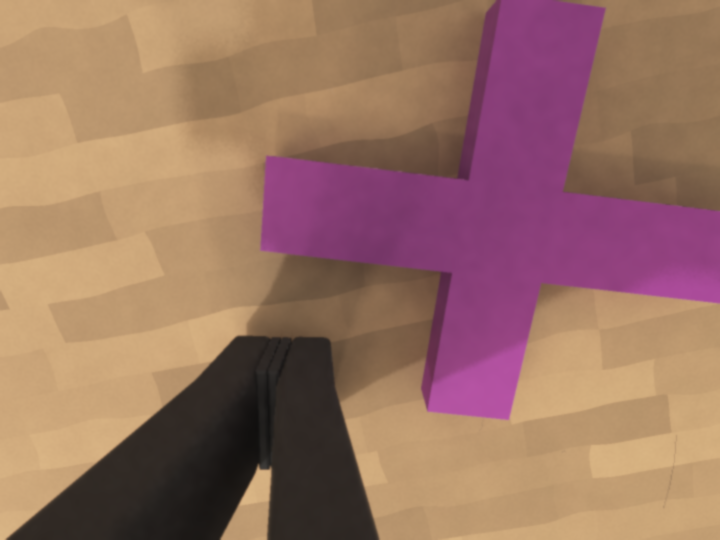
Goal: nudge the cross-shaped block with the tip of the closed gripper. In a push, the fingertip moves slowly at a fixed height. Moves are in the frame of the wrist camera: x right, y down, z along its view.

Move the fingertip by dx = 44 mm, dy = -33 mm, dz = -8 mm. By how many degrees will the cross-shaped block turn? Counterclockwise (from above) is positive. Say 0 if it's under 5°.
0
